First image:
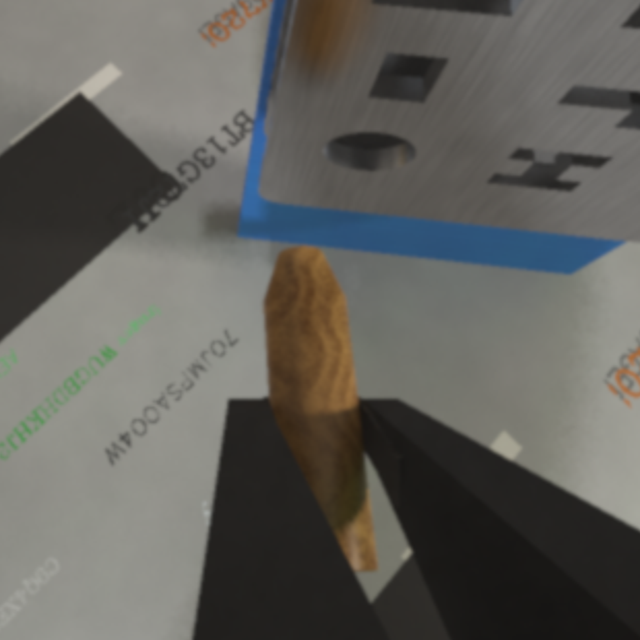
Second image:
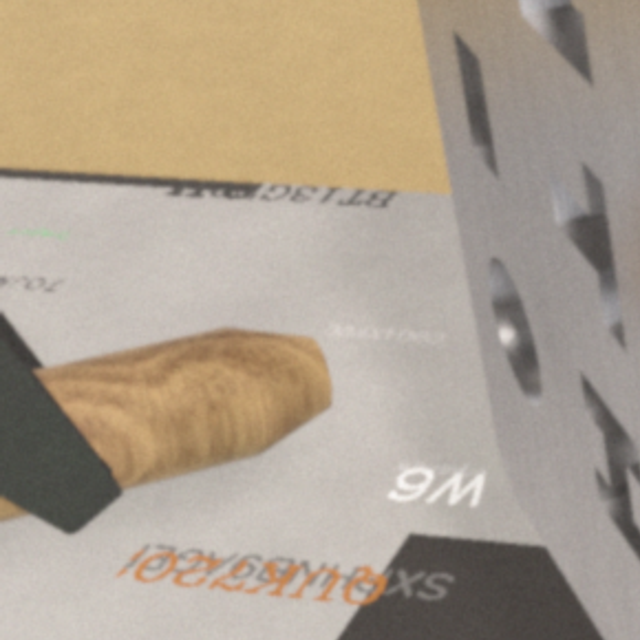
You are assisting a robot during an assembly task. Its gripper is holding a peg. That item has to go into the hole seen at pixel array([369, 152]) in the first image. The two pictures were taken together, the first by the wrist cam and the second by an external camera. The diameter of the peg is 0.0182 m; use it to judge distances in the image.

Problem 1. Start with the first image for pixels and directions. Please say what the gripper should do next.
Swing the peg's tail end 8° left and 5° farther from the camera, pivoting on its leading end. Move the peg 0.0148 m right and 0.0039 m closer to the camera. Then push it straight in.
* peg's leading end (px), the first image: (300, 255)
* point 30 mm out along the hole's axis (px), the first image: (366, 276)
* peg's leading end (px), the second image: (318, 372)
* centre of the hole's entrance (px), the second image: (514, 331)
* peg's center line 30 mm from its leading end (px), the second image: (99, 426)
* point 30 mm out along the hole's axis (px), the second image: (297, 392)
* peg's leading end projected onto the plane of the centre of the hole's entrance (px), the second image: (490, 324)
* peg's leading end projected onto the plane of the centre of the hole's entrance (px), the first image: (306, 156)
